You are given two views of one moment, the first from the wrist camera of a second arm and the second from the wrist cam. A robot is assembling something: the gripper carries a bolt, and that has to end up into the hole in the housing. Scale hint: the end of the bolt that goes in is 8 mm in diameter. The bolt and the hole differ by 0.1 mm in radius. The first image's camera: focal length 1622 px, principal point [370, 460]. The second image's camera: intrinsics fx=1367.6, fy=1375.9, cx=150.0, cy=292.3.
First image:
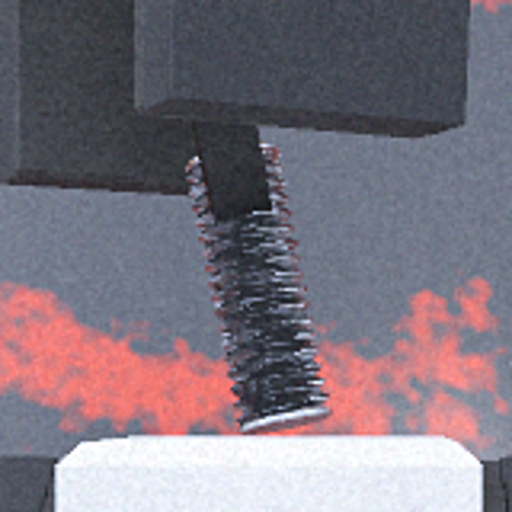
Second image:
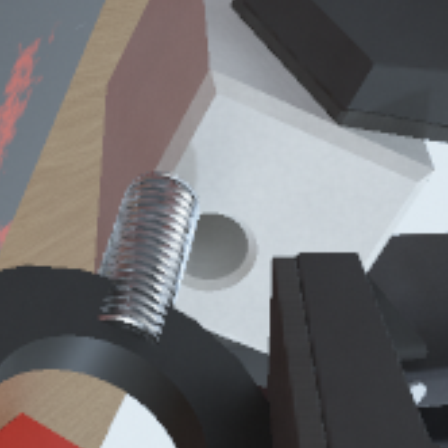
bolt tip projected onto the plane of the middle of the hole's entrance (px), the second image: [162, 195]
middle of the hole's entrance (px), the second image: [209, 251]
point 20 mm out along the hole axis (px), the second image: [217, 363]

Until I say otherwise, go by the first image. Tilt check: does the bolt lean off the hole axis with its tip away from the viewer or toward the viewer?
toward

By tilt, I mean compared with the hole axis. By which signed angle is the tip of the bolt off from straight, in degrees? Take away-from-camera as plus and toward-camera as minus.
-7°
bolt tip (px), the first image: [285, 424]
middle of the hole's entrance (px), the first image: [230, 438]

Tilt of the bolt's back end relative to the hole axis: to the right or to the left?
left
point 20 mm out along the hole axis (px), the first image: [229, 174]

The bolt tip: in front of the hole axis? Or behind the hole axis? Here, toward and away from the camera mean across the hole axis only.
behind
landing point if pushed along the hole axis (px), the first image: [285, 437]
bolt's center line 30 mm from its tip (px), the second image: [100, 409]
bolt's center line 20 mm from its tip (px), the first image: [237, 186]
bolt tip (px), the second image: [162, 200]
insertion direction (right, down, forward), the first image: [0.00, 1.00, 0.03]
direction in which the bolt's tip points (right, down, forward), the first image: [0.20, 0.98, -0.08]

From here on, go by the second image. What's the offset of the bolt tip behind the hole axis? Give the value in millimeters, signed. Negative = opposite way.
-6.9

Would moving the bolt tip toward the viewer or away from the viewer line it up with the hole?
away

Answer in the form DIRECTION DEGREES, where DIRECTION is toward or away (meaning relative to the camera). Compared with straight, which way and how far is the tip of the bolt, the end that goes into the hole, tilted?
toward 7

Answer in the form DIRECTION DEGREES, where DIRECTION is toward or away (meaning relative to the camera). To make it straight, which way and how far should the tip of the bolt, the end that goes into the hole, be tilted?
away 7
